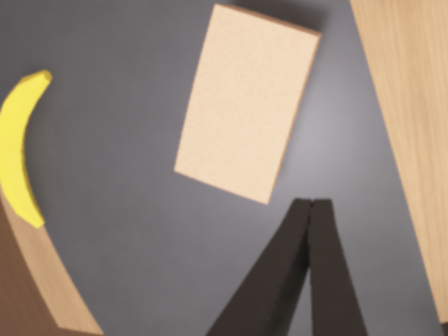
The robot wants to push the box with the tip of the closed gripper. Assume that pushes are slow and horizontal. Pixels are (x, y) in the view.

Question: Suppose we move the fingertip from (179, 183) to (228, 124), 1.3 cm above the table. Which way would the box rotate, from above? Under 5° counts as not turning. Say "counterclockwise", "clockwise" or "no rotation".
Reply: no rotation
